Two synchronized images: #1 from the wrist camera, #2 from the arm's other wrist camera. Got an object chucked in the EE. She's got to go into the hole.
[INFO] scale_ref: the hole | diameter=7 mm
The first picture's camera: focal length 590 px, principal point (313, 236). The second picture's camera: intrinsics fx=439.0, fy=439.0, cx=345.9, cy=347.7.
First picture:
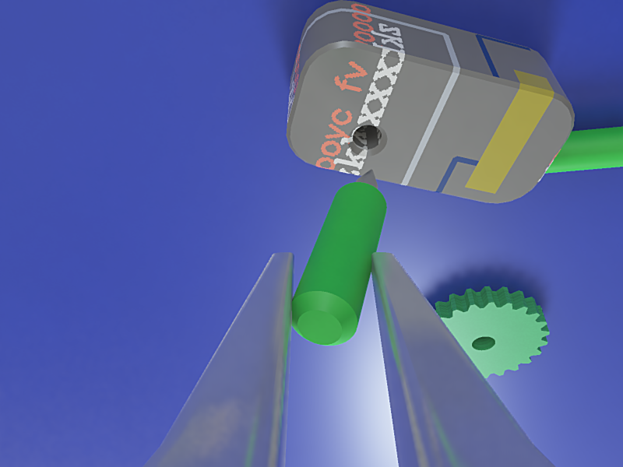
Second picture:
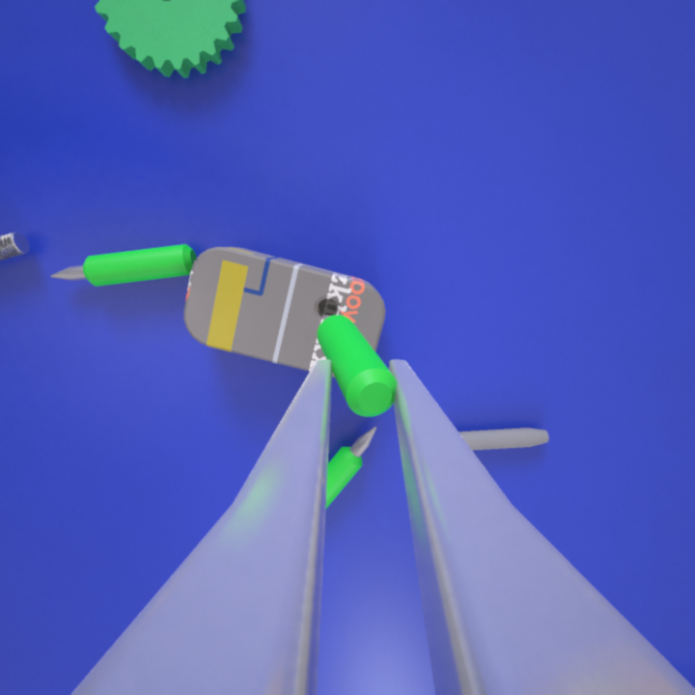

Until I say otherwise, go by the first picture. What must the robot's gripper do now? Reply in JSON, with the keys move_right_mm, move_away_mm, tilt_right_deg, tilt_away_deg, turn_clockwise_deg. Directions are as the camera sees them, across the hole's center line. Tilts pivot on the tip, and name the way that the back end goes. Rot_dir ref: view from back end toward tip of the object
{"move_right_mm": -0.2, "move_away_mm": 0.4, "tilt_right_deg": 11, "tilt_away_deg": 11, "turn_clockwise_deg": 0}
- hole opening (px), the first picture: (367, 140)
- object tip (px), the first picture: (371, 170)
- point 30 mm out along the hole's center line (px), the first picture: (376, 225)
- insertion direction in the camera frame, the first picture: [0.01, -0.69, 0.73]
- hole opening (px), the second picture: (327, 309)
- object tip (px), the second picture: (325, 316)
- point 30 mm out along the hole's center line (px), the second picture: (323, 324)
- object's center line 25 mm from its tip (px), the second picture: (344, 346)
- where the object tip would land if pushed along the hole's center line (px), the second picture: (327, 310)
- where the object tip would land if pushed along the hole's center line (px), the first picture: (368, 138)
